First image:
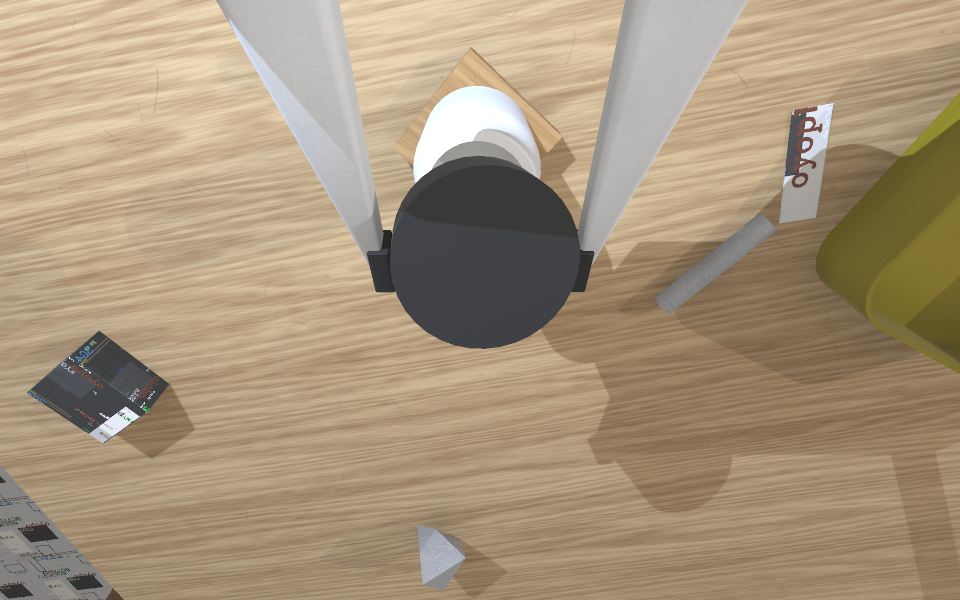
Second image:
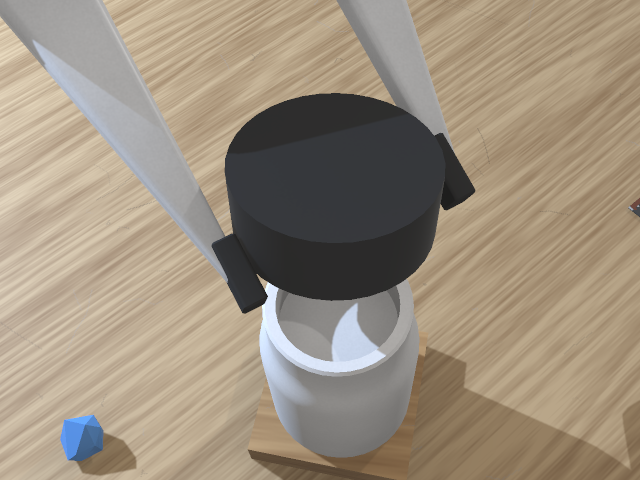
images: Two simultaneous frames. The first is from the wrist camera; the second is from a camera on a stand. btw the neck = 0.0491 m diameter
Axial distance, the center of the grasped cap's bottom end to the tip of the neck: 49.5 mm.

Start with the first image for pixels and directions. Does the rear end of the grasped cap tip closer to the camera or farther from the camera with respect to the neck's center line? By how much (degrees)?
closer, 8.3 degrees

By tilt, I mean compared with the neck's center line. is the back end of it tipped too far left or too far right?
right

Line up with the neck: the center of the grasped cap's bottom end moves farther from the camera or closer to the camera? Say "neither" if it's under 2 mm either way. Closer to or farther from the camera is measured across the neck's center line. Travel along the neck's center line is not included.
neither
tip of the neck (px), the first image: [477, 192]
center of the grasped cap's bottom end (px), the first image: [477, 242]
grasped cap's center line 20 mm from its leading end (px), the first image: [486, 261]
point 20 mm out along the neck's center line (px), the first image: [477, 209]
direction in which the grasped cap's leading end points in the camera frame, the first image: [-0.12, -0.37, 0.92]
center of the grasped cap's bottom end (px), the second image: [334, 220]
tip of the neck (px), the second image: [337, 303]
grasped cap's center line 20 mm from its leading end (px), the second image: [334, 164]
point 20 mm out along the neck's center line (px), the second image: [336, 273]
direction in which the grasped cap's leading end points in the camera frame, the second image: [0.00, 0.67, 0.75]
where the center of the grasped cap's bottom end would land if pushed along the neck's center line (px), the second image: [337, 302]
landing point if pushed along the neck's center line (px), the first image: [477, 192]
